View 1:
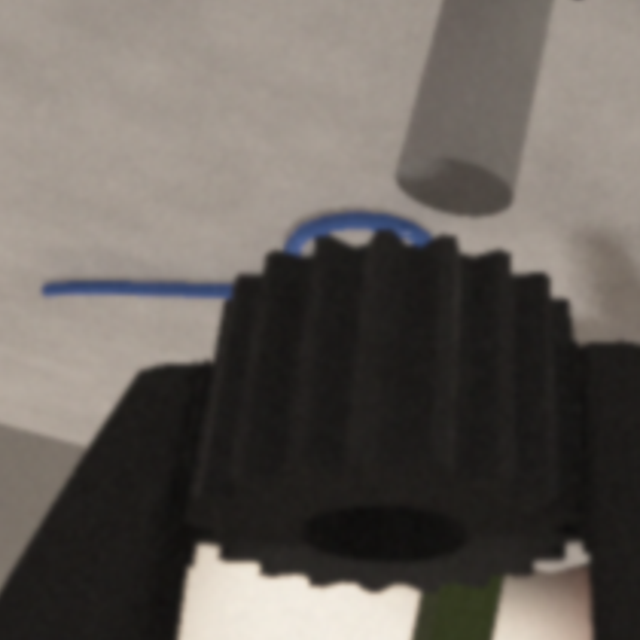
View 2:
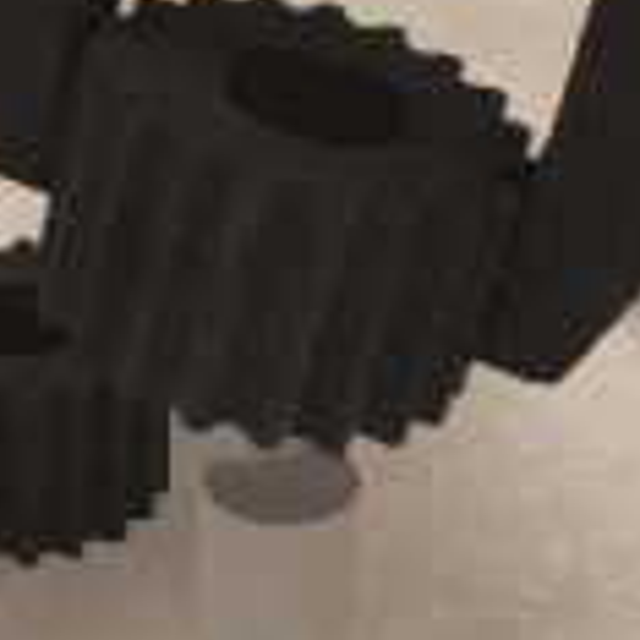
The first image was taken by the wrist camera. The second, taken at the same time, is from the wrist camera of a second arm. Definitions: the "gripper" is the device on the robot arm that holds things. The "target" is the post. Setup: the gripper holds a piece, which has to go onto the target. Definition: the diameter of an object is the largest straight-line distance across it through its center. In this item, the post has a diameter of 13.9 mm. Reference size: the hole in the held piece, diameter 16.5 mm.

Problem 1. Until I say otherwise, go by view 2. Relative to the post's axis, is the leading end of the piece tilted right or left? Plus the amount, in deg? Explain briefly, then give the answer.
Leading end at x=248, y=327
20 mm back along its center line: x=307, y=124
If it were straight, that would be at x=255, y=120
The difference has a component of 51.8 px right
At about 12.22 px/mm, that's 51.8 / 12.22 = 4.2 mm
Its rear end leans asin(4.2 / 20) = 12° that way, so its leading end points left
Answer: left, 12°
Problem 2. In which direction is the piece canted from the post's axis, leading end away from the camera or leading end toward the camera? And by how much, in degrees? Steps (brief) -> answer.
If it were straight, the piece would be seen about 58° from end-on
It's seen about 61° from end-on
Its rear end leans 61 - 58 = 3° away from the camera, so its leading end points toward the camera
Answer: toward, 3°
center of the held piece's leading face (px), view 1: x=400, y=323
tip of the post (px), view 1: x=454, y=188
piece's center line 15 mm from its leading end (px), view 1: x=391, y=458
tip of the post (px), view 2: x=281, y=479
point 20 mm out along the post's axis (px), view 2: x=289, y=285
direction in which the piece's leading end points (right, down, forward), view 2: [-0.28, 0.83, 0.49]
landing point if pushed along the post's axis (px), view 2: x=243, y=484
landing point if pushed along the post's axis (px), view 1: x=432, y=193
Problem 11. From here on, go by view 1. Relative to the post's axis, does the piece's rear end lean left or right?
right
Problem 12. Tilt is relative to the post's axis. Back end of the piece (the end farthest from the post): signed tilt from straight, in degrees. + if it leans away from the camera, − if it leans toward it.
-8°
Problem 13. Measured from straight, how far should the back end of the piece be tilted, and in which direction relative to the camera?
8°, away from the camera
